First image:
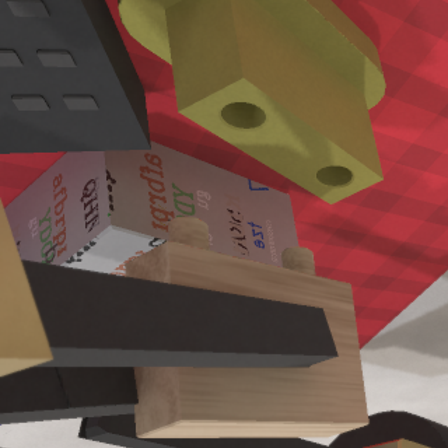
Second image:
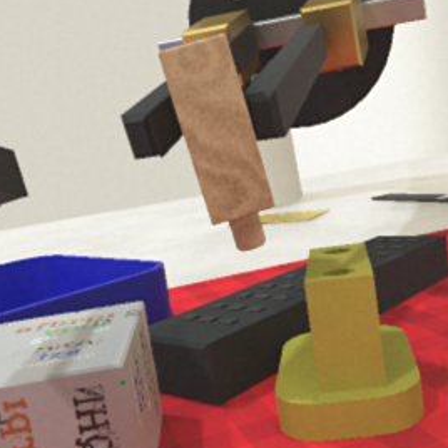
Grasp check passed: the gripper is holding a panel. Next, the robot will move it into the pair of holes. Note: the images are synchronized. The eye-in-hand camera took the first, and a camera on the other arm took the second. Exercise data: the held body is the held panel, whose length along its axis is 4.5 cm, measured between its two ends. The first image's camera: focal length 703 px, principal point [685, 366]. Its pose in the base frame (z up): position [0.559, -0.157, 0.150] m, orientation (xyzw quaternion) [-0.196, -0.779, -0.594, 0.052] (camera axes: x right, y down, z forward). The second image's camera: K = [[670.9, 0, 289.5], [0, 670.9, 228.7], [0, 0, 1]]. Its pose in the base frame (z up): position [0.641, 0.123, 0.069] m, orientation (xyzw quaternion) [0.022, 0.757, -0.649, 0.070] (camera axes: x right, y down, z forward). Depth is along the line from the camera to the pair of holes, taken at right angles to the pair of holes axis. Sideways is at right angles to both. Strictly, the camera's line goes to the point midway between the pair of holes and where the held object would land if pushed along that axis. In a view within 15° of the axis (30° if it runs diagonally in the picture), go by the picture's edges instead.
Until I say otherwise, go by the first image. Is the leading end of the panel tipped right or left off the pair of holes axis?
Right

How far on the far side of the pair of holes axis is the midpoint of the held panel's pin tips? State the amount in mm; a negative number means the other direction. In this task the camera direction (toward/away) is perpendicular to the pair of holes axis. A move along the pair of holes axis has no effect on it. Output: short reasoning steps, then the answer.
The first image: leading end at [246, 237], pair of holes at [293, 149]
The second image: leading end at [247, 235], pair of holes at [337, 260]
Let g be the gap along the axis, d the offset away from the first image's camera, and s the offset to the right in the first image
s ≈ -12.0 mm
In the first image it looks 18.9 mm out along the axis: 0.78 g + 0.63 d + 0.03 s = 18.9
In the second image it looks 8.6 mm out along the axis: 0.98 g - 0.15 d - 0.13 s = 8.6
Solving: g = 10.0 mm, d = 18.2 mm
Answer: 18.2

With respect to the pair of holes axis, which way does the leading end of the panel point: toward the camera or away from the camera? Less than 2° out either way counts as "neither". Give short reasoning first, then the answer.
Leading end at [246, 237]
30 mm back along its center line: [259, 364]
If it were straight, that would be at [264, 356]
The difference has a component of 8.8 px away from the camera
At about 1.94 px/mm, that's 8.8 / 1.94 = 4.5 mm
Its tail end leans asin(4.5 / 30) = 9° that way, so its leading end points toward the camera
Answer: Toward

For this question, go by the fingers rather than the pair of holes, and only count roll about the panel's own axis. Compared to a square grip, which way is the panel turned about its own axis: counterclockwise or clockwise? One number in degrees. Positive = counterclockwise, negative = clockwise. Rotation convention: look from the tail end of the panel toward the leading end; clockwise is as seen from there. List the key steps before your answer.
Across its leading end, its midline runs from [171, 218] to [308, 254]
Square in the fingers, that would run from [193, 210] to [289, 260]
So it's rolled about 21° counterclockwise
Answer: 21

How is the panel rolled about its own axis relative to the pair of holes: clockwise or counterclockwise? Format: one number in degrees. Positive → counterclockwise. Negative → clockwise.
11
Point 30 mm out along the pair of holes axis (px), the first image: [315, 268]
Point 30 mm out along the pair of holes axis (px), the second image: [322, 141]
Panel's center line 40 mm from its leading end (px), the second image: [198, 72]
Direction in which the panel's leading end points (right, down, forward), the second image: [0.27, 0.94, 0.22]
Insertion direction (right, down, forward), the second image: [0.14, 0.98, 0.15]
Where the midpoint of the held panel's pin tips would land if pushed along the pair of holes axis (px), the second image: [253, 275]
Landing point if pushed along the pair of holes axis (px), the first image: [240, 200]
